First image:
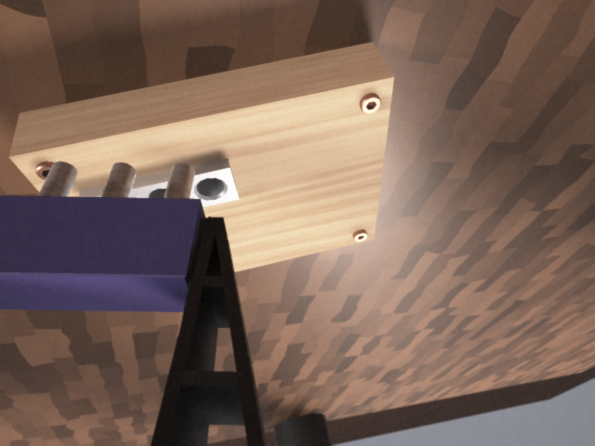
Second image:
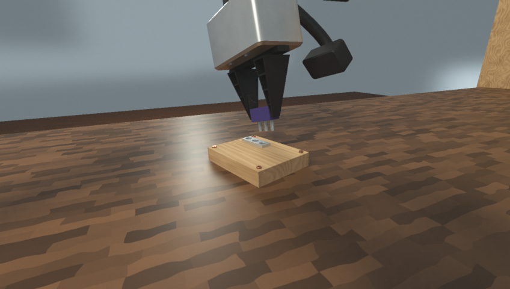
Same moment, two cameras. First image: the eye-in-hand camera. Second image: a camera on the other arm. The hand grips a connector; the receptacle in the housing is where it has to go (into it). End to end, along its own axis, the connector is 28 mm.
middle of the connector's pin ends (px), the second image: [266, 130]
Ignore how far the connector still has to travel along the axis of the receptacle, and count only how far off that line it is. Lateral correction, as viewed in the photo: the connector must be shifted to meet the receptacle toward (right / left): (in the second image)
Left
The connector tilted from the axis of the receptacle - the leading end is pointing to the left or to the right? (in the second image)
right
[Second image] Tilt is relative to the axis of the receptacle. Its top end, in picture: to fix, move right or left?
right
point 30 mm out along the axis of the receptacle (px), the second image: [254, 114]
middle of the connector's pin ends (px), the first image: [124, 170]
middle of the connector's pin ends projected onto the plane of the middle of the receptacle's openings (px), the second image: [266, 136]
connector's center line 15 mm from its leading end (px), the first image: [103, 230]
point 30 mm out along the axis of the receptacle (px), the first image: [169, 308]
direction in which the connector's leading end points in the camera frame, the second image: [0.17, 0.98, 0.13]
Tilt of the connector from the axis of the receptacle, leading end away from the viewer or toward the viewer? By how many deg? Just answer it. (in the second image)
toward, 11°
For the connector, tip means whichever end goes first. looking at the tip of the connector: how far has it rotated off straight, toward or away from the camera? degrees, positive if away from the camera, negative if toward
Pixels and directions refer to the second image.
-11°
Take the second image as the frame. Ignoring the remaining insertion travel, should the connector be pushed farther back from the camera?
No.
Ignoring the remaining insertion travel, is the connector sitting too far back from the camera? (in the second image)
Yes.
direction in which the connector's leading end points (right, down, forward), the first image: [0.01, -0.80, 0.60]
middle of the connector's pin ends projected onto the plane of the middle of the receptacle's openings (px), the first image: [124, 146]
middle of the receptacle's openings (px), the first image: [163, 199]
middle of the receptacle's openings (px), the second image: [255, 140]
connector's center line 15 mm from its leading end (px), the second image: [264, 118]
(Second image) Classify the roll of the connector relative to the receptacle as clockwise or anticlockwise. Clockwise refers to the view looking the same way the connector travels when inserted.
clockwise
